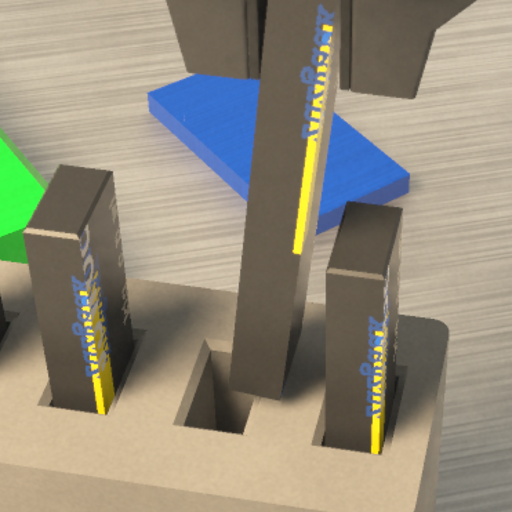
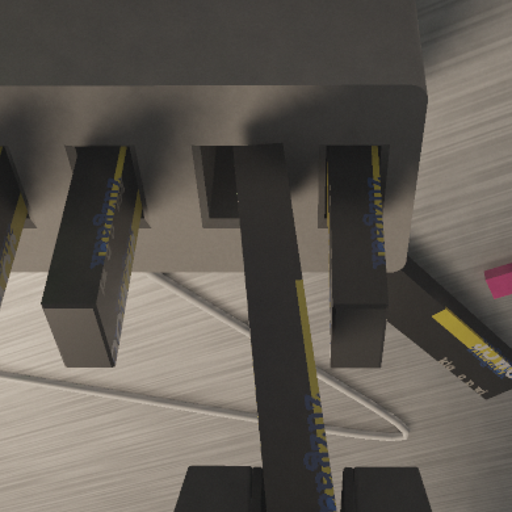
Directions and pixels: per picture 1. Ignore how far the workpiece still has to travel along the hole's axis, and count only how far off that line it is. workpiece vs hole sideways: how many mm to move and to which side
6.2 mm, left
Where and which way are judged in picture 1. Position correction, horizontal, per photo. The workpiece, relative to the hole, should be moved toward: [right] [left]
Left
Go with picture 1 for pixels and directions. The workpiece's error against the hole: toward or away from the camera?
Away
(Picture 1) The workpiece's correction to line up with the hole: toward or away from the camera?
Toward
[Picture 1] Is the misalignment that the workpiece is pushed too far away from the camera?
Yes
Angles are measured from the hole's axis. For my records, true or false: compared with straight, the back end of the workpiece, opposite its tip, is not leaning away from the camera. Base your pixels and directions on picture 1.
True
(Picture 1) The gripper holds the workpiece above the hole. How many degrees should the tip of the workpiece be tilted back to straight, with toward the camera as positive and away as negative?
+2°
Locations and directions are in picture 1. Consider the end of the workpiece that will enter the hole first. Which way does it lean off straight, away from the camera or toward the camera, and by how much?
Away from the camera, 2°
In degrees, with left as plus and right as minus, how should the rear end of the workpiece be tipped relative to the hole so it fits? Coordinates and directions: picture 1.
+6°
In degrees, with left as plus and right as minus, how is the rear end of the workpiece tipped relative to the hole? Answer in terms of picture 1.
-6°
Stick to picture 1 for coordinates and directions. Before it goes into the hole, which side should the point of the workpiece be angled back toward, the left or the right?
It should be angled back toward the right.
